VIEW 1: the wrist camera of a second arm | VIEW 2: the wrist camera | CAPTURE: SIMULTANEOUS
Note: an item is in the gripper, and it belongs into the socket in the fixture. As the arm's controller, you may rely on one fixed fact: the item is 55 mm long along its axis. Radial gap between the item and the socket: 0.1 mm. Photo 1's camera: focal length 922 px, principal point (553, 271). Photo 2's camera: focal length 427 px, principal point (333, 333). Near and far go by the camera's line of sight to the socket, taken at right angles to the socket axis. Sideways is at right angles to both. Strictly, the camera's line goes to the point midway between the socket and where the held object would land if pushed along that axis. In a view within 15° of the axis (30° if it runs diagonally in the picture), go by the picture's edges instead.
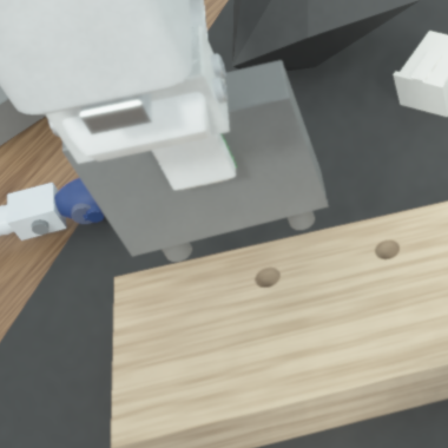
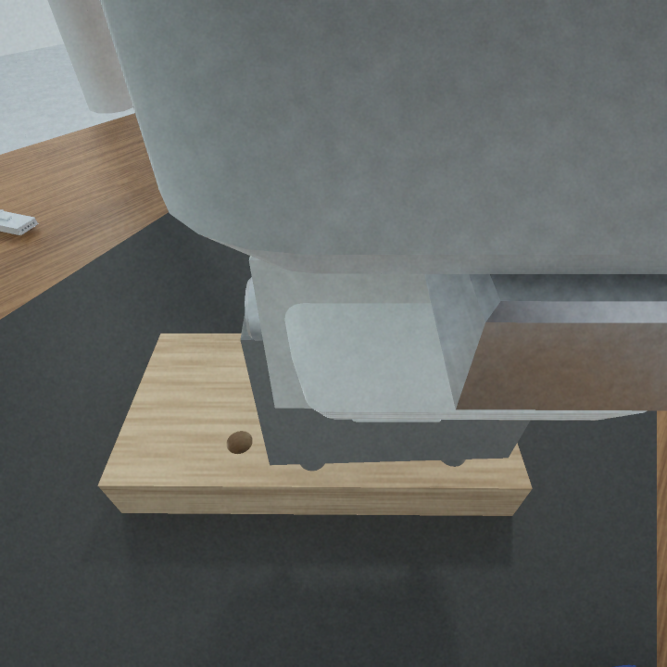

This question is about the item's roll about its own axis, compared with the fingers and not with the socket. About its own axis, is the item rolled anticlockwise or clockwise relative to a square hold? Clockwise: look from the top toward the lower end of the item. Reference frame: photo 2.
anticlockwise
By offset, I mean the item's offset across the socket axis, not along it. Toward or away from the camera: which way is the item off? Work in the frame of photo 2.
Toward the camera
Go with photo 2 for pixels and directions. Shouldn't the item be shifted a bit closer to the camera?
No
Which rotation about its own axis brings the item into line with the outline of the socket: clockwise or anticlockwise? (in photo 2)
clockwise
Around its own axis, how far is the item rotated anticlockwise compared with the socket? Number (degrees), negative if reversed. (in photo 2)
+2
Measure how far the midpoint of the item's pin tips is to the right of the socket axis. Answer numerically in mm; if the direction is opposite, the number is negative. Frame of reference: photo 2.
+23
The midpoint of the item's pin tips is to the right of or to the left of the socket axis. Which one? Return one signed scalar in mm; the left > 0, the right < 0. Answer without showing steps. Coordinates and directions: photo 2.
-23
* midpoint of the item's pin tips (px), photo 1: (241, 237)
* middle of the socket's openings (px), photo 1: (328, 263)
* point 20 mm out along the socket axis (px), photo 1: (311, 222)
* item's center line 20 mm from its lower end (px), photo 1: (220, 193)
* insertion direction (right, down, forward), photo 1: [0.04, 0.59, 0.81]
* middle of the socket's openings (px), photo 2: (301, 442)
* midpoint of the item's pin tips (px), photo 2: (382, 456)
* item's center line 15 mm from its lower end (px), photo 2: (386, 426)
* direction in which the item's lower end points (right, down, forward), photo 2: [0.01, 0.70, 0.71]
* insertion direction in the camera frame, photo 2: [0.01, 0.70, 0.71]
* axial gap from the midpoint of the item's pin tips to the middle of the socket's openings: 10 mm
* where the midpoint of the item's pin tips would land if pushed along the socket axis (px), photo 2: (379, 473)
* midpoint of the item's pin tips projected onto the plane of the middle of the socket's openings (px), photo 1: (251, 256)
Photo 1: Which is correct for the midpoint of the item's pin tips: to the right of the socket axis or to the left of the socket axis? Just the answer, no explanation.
left
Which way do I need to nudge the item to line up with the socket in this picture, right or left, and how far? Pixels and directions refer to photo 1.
Right, 20 mm
